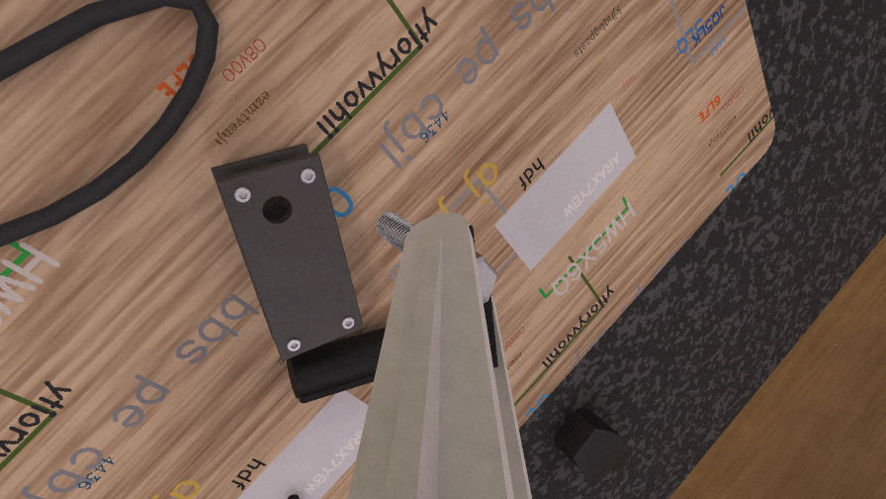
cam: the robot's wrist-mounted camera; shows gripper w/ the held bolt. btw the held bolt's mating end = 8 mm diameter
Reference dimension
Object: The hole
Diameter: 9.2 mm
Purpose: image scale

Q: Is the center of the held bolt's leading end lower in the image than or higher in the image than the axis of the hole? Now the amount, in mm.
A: higher, 0.6 mm
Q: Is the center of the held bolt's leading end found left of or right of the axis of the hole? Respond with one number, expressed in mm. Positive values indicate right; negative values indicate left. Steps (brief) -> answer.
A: Tip at (387, 224), hole at (277, 210)
Gap along the axis ≈ 29.7 mm
Pushed straight in, it lands at (353, 196)
Its miss has a component of 76.9 px right
Scale that way ≈ 3.05 px/mm
Offset = 76.9 / 3.05 = 25.2 mm
So: 25.2
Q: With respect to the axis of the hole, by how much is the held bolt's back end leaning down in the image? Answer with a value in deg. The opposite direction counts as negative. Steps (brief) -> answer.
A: Tip at (387, 224)
10 mm back along its center line: (403, 235)
If it were straight, that would be at (401, 235)
The difference has a component of 0.3 px down in the image
At about 3.36 px/mm, that's 0.3 / 3.36 = 0.1 mm
Its back end leans asin(0.1 / 10) = 1° that way, so its tip points up in the image
So: 1
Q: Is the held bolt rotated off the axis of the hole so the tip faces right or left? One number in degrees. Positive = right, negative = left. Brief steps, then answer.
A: Tip at (387, 224)
10 mm back along its center line: (403, 235)
If it were straight, that would be at (401, 235)
The difference has a component of 1.8 px right
At about 3.38 px/mm, that's 1.8 / 3.38 = 0.5 mm
Its back end leans asin(0.5 / 10) = 3° that way, so its tip points left
So: -3
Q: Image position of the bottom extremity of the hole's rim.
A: (279, 223)
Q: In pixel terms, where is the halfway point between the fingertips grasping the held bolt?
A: (452, 258)
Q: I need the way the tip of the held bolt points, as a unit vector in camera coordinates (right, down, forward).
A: [-0.52, -0.35, 0.78]
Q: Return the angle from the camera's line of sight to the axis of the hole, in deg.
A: 21 deg
